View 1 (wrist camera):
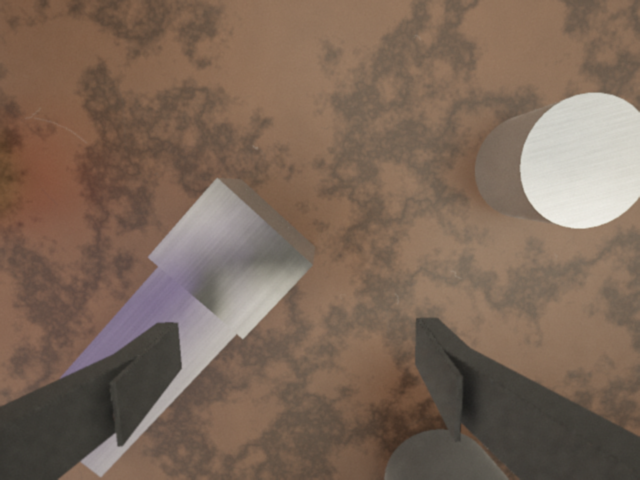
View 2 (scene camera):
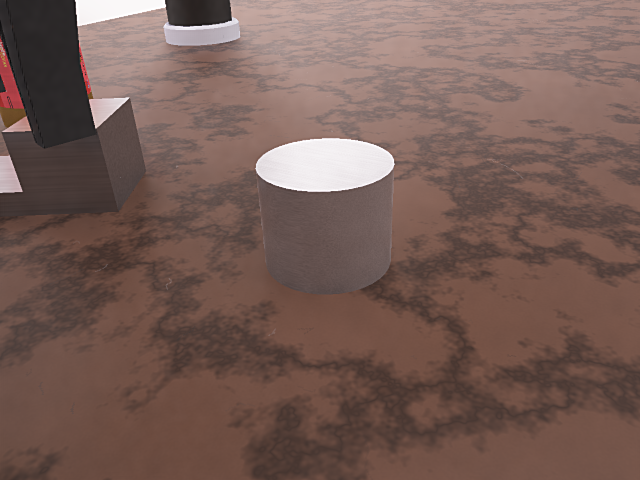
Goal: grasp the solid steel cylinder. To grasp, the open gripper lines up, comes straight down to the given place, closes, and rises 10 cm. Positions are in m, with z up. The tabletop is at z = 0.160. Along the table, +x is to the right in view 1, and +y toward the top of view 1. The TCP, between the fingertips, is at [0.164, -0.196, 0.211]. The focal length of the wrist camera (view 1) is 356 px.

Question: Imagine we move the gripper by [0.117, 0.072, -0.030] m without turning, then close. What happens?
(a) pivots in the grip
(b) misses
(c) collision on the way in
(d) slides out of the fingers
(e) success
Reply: e
